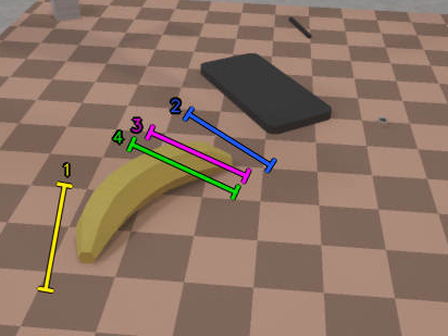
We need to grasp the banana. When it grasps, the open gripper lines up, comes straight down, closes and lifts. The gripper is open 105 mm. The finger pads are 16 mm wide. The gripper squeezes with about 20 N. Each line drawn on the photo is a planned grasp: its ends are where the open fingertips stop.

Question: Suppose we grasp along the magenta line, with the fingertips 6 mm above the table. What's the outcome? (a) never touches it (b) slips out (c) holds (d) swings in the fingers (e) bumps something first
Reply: c
